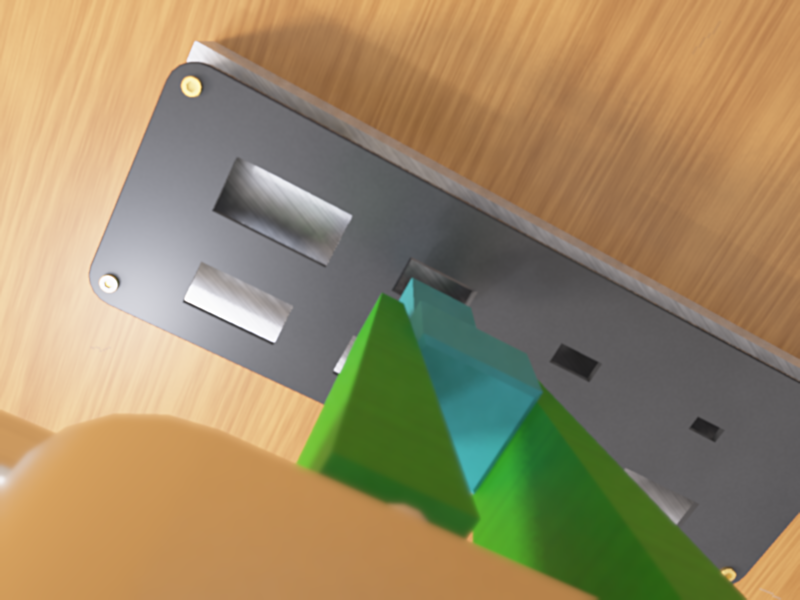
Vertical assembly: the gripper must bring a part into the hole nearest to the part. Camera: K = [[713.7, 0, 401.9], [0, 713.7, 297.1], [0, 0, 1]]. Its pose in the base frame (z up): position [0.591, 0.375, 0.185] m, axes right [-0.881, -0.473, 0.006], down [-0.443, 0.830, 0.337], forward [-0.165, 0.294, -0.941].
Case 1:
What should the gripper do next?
It's lined up and straight, so slide it straight in.
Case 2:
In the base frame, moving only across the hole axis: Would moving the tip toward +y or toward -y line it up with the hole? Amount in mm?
0.0 mm
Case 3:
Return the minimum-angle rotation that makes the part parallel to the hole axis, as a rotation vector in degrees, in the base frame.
[0, 0, 0]
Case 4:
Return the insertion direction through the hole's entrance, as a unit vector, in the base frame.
[0.00, 0.00, -1.00]
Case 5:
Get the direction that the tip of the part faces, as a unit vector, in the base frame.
[0.00, 0.00, -1.00]
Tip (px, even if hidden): [434, 303]
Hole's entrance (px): [434, 291]
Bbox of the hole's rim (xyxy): [395, 260, 474, 320]
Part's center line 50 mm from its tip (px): [449, 417]
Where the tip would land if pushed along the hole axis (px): [432, 290]
